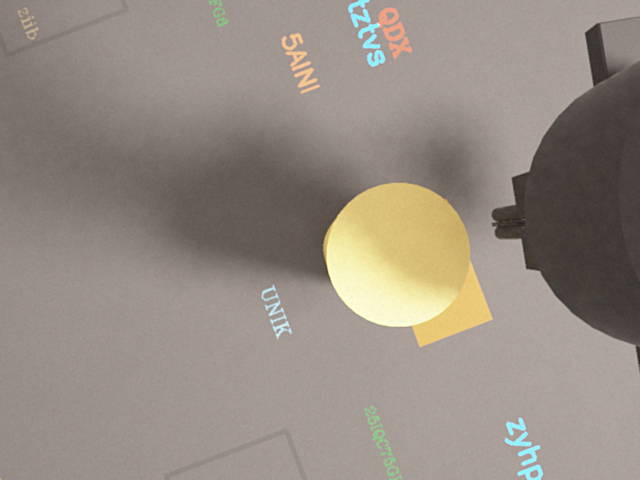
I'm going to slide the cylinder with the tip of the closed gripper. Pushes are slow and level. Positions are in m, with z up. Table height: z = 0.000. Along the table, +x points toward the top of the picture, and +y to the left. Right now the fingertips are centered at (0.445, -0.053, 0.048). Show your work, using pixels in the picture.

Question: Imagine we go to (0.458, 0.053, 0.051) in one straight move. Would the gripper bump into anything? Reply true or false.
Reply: Path of the gripper's tip: (501, 223) to (290, 196)
Height above the table: 0.048 m to 0.051 m
After 0.036 m, a finger hits the cylinder at (454, 248).
Answer: true
